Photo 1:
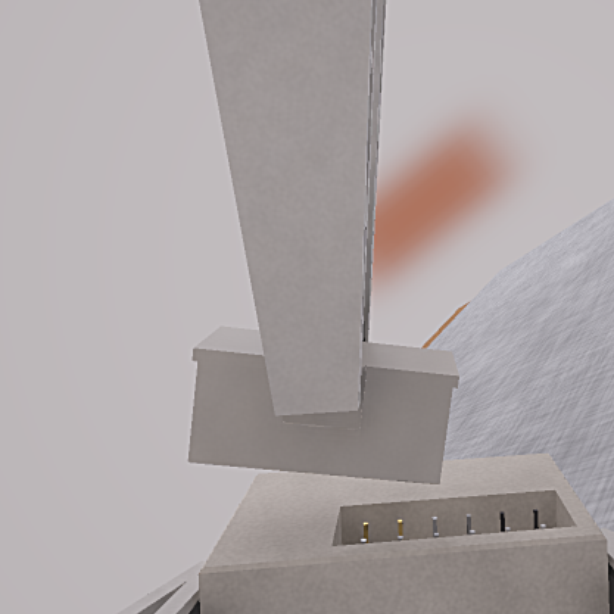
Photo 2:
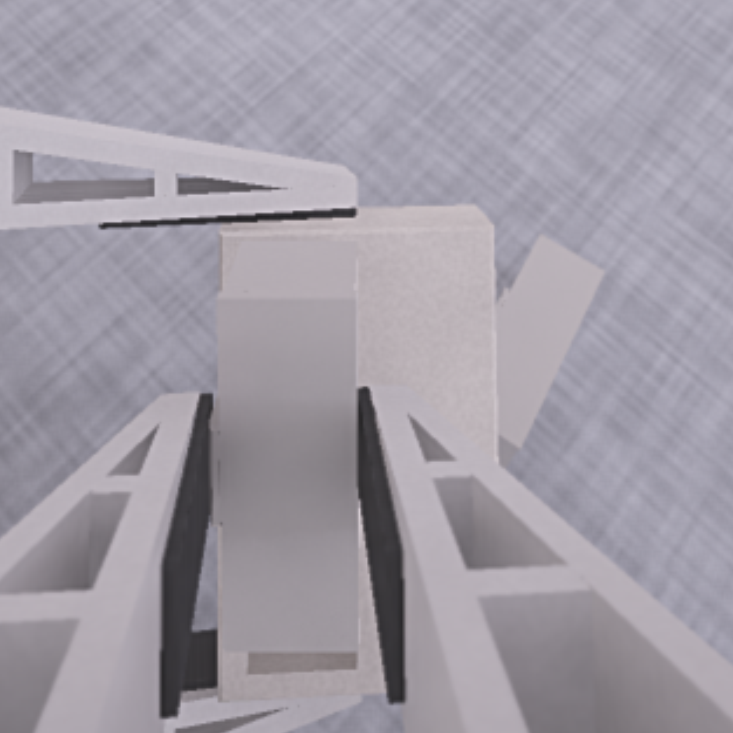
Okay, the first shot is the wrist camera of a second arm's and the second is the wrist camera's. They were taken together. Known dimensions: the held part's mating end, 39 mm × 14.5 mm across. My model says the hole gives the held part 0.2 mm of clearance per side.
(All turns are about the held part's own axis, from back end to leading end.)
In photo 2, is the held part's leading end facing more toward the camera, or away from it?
Away
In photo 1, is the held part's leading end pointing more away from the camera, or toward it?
Away
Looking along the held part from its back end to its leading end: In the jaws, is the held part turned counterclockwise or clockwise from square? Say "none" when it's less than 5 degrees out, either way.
none
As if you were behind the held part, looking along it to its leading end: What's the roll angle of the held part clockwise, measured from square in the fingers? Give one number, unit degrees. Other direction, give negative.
0
